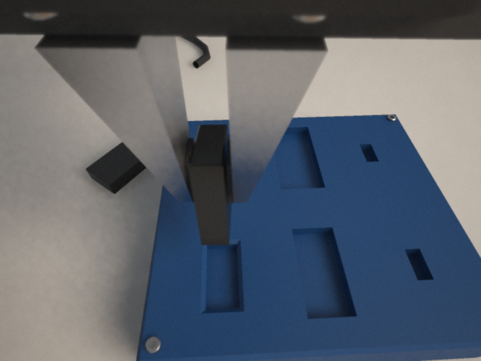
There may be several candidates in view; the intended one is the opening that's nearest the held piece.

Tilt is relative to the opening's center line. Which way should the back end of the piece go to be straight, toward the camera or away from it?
Toward the camera, by 12.6°.
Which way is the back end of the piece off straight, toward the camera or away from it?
Away from the camera, by 12.6°.
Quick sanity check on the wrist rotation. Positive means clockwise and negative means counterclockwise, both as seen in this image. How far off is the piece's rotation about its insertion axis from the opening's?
3.5°
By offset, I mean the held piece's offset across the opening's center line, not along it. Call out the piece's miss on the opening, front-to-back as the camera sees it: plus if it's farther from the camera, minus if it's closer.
+10.7 mm
